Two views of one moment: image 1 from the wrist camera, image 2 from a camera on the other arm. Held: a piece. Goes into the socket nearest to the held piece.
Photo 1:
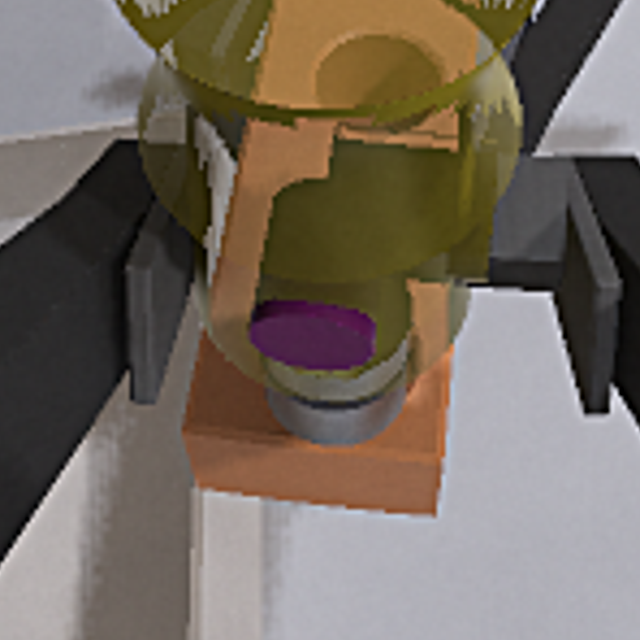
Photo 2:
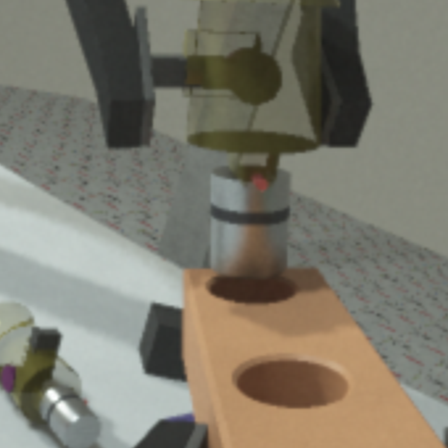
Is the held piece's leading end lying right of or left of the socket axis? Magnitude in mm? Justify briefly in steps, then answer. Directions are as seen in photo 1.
Tip at (335, 385), socket at (341, 352)
Gap along the axis ≈ 2.6 mm
Pushed straight in, it lands at (336, 393)
Its miss has a component of 6.0 px left
Scale that way ≈ 7.55 px/mm
Offset = 6.0 / 7.55 = 0.8 mm
Answer: left, 0.8 mm
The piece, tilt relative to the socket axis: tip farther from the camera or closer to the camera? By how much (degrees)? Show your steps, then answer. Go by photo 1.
If it were straight, the piece would be seen about 24° from end-on
It's seen about 24° from end-on
Its back end leans 24 - 24 = 0°
Answer: 0 deg
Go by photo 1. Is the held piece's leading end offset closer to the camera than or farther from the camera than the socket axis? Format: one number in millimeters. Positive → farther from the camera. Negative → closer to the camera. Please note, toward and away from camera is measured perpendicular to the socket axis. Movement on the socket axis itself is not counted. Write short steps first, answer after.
Photo 1: tip at (335, 385), socket at (341, 352)
Photo 2: tip at (247, 267), socket at (252, 286)
Let g be the gap along the axis, d the offset away from photo 1's camera, and s the offset to the right in photo 1
s ≈ -0.8 mm
In photo 1 it looks -4.5 mm out along the axis: 0.43 g + 0.9 d = -4.5
In photo 2 it looks 4.6 mm out along the axis: 0.94 g - 0.33 d - 0.1 s = 4.6
Solving: g = 2.6 mm, d = -6.2 mm
Answer: -6.2
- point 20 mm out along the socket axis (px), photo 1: (339, 282)
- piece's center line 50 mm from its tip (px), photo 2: (257, 54)
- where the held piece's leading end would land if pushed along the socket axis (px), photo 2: (247, 277)
